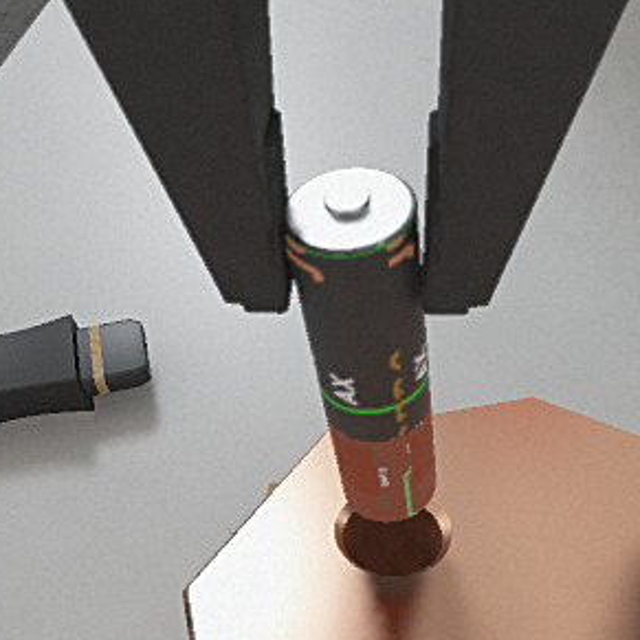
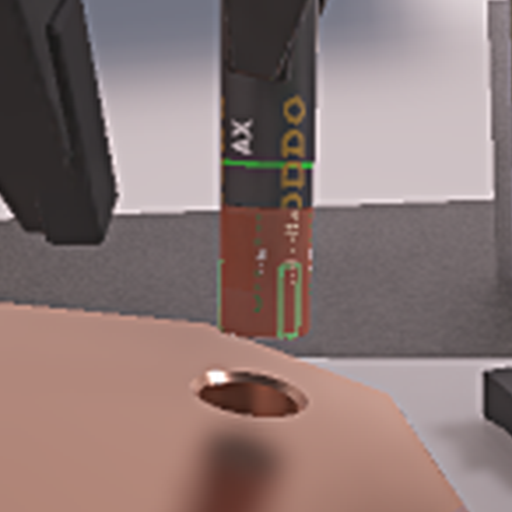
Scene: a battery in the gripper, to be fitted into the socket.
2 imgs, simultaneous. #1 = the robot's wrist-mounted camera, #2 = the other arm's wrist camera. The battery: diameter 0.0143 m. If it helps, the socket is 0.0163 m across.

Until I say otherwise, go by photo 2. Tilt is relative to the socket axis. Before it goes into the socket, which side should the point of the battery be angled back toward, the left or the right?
It should be angled back toward the left.
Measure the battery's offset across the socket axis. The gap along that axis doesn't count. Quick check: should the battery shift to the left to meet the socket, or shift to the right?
It should shift to the left.
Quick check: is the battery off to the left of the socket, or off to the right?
It's off to the right.
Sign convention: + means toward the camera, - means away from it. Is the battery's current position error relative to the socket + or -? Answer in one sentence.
The error is -.
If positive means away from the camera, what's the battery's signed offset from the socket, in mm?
+1 mm
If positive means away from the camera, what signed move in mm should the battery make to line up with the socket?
-1 mm
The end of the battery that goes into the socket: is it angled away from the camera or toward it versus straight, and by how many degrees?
Toward the camera, 7°
